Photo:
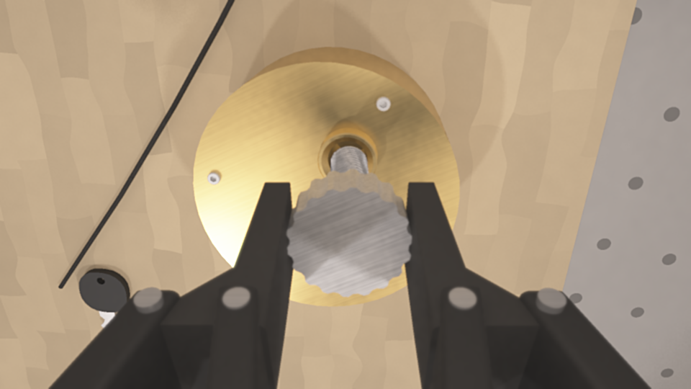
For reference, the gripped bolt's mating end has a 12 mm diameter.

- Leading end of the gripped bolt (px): [349, 162]
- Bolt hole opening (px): [347, 162]
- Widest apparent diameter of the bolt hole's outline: 40 px
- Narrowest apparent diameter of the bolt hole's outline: 37 px
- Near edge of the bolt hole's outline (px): [350, 143]
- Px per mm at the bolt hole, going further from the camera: 2.8

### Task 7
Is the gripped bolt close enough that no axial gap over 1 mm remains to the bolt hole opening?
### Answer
No
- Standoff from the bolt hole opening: 0.45 cm
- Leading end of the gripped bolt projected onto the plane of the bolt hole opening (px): [350, 158]

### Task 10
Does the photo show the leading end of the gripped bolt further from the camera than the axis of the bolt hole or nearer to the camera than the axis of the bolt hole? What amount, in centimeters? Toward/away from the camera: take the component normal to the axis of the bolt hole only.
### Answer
0.16 cm nearer

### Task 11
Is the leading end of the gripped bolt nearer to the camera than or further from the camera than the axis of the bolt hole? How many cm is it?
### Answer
0.16 cm nearer

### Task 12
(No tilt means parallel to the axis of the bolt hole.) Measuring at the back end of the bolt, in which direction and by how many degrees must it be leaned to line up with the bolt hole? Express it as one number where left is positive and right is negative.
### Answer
+4°

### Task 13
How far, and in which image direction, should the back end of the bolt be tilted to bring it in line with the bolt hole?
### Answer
4° to the left

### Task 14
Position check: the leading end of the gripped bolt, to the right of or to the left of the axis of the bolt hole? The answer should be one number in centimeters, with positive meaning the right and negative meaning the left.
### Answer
0.07

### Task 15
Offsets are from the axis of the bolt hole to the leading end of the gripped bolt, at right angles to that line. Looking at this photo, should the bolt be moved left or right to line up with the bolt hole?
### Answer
It should be moved left.
